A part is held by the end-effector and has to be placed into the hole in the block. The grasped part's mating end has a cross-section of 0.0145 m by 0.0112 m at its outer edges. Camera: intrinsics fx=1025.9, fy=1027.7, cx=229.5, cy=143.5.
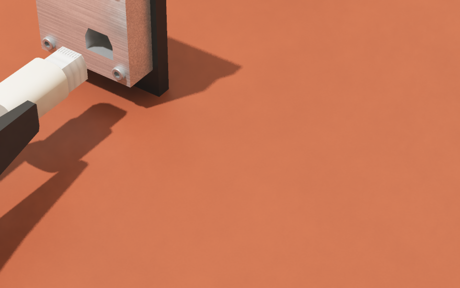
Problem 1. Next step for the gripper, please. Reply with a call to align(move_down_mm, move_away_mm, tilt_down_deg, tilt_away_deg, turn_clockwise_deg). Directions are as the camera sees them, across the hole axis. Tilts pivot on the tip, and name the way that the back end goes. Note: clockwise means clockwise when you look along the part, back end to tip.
align(0.1, 0.1, 0, 0, 0)
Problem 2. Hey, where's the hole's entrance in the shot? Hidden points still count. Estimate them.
[98, 43]
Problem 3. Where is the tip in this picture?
[73, 61]
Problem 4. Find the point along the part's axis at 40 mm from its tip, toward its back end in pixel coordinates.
[5, 110]
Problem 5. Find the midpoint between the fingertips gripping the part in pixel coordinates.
[13, 103]
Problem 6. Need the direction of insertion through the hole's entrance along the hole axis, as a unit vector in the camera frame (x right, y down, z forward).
[0.56, -0.53, 0.64]
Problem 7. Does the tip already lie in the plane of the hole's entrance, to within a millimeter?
no
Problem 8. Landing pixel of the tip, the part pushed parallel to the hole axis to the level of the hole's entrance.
[98, 43]
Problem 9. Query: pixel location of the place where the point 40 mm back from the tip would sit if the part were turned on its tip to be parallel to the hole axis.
[5, 111]
